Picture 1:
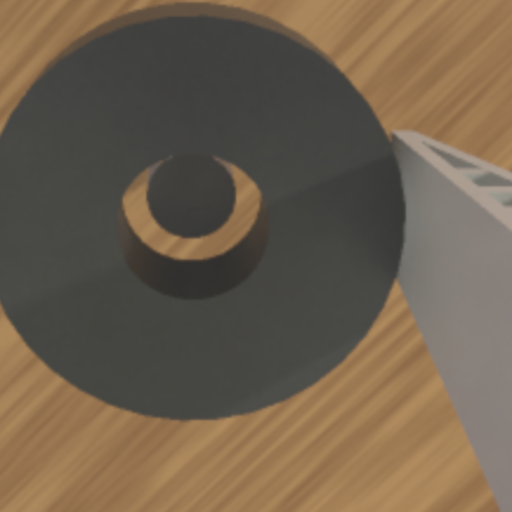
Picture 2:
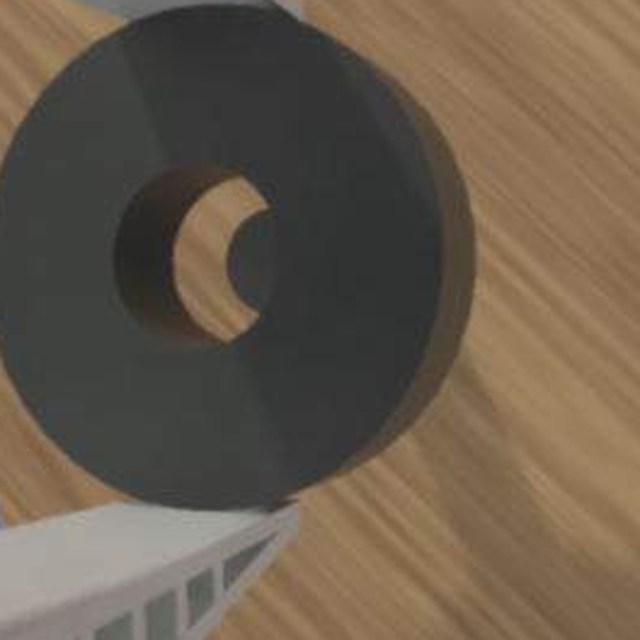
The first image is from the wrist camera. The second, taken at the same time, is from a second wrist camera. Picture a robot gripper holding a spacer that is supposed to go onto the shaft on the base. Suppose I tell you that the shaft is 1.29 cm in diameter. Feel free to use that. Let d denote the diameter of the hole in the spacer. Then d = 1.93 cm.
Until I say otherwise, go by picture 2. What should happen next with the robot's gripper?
It's lined up and straight, so guide it straight on.
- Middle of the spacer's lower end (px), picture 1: x=191, y=194
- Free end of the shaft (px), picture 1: x=191, y=196
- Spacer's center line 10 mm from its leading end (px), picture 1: x=192, y=216
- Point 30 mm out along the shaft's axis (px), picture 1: x=194, y=271
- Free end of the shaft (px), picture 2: x=275, y=261
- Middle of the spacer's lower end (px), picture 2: x=249, y=260
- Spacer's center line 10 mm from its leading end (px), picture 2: x=212, y=257
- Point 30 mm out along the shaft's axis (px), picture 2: x=158, y=250
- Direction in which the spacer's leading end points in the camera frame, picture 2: [0.30, 0.00, 0.95]
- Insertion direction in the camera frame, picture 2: [0.30, 0.00, 0.95]
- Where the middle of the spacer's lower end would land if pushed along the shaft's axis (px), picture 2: x=263, y=262
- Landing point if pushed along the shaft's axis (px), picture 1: x=191, y=185
